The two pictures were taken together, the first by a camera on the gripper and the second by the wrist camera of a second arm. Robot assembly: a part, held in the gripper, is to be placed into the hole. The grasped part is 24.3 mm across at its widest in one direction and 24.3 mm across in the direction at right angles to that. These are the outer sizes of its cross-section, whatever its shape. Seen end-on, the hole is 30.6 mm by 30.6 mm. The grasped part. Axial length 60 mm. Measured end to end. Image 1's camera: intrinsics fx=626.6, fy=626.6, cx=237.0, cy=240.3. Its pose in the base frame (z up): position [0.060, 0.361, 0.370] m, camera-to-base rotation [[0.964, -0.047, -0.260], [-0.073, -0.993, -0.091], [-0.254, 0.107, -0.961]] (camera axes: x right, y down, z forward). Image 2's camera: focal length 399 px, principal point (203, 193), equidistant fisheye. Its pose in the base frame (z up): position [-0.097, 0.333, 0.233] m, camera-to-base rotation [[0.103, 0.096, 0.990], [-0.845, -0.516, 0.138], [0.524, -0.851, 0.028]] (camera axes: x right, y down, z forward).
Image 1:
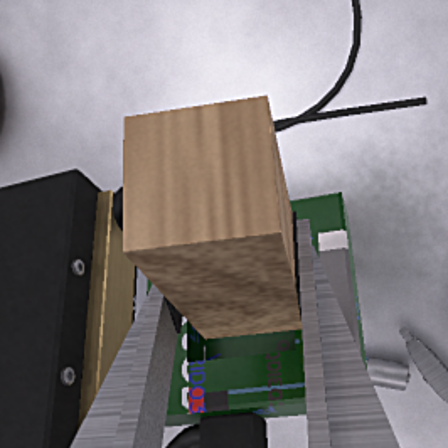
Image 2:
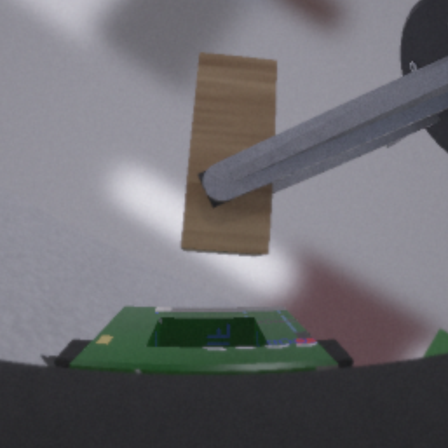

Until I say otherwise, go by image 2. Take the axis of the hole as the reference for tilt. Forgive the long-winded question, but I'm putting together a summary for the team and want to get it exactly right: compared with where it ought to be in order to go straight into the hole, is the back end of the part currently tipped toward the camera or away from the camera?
Away

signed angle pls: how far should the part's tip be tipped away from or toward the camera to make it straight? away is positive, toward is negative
+7°

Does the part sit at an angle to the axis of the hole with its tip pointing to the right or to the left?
Left

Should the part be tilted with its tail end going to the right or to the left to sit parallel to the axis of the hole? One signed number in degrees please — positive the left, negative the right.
+5

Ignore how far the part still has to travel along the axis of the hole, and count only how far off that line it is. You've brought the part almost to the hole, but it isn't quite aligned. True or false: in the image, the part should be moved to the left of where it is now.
True

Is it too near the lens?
No

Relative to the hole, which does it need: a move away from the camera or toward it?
toward
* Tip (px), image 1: (251, 285)
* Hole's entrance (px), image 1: (238, 303)
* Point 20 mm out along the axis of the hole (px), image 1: (216, 276)
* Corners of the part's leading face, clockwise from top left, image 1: (201, 245), (296, 233), (306, 328), (205, 339)
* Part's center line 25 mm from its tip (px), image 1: (234, 248)
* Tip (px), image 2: (221, 253)
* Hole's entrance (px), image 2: (207, 330)
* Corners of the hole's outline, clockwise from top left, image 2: (159, 317), (254, 317), (269, 346), (145, 346)
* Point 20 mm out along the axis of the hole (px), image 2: (207, 261)
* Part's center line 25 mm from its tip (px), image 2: (228, 172)
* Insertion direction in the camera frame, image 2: [0.00, 1.00, -0.07]
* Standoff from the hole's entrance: 21.5 mm
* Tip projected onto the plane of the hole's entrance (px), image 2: (221, 322)
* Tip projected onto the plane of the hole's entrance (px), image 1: (272, 314)

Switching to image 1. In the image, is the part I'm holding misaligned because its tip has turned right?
No
